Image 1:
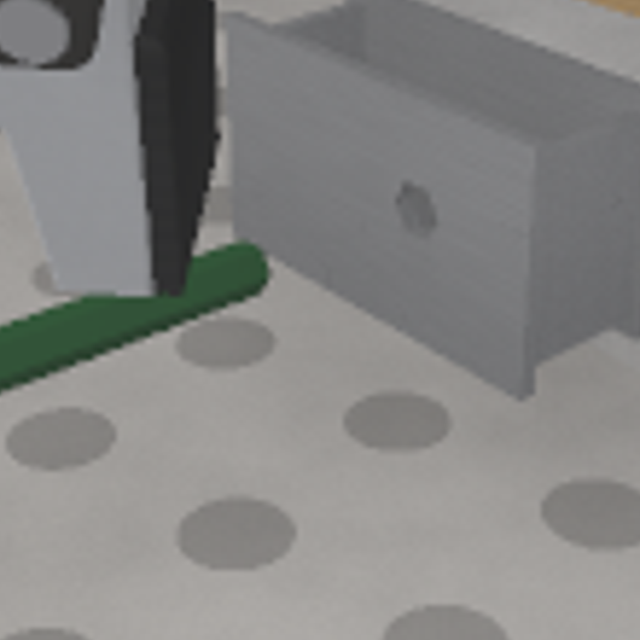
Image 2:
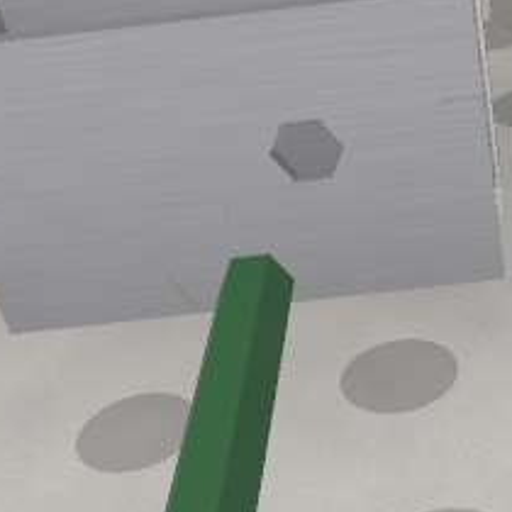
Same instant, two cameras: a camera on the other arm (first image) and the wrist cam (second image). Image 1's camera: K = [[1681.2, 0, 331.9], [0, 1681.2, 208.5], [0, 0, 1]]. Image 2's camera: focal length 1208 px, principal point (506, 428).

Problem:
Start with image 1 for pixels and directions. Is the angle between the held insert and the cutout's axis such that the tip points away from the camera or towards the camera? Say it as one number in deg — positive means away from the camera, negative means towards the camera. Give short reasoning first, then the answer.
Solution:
If it were straight, the held insert would be seen about 58° from end-on
It's seen about 57° from end-on
Its tail end leans 58 - 57 = 1° towards the camera, so its tip points away from the camera
So: 1

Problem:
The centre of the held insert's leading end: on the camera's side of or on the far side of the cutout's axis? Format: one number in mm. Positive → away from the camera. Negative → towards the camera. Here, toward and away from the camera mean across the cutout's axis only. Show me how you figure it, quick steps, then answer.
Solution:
Image 1: tip at (255, 265), cutout at (416, 210)
Image 2: tip at (258, 281), cutout at (306, 150)
Let g be the gap along the axis, d the offset away from image 1's camera, and s the offset downward in image 1
s ≈ -1.3 mm
In image 1 it looks 25.4 mm out along the axis: 0.79 g + 0.61 d = 25.4
In image 2 it looks -3.2 mm across the axis (right is positive): -0.58 d + 0.81 s = -3.2
Solving: g = 29.3 mm, d = 3.7 mm
So: 3.7

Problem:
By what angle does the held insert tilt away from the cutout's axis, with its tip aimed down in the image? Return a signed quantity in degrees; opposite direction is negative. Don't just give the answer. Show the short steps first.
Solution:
Tip at (255, 265)
30 mm back along its center line: (85, 328)
If it were straight, that would be at (85, 332)
The difference has a component of 3.9 px up in the image
At about 7.18 px/mm, that's 3.9 / 7.18 = 0.5 mm
Its tail end leans asin(0.5 / 30) = 1° that way, so its tip points down in the image
So: 1
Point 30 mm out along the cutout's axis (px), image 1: (267, 270)
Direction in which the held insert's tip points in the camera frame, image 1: [0.76, -0.27, 0.59]
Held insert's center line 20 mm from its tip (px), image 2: (236, 385)
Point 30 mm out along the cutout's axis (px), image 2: (287, 274)
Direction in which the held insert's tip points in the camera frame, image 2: [-0.05, -0.63, 0.77]
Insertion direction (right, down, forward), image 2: [-0.05, -0.65, 0.76]
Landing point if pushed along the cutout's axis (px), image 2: (281, 160)
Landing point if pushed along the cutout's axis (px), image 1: (400, 208)

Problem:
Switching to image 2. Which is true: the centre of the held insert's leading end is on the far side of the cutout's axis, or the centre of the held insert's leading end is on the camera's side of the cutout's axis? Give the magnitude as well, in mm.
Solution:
Far side, 2.2 mm

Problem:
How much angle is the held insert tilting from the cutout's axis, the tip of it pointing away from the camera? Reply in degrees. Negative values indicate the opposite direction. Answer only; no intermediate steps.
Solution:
1
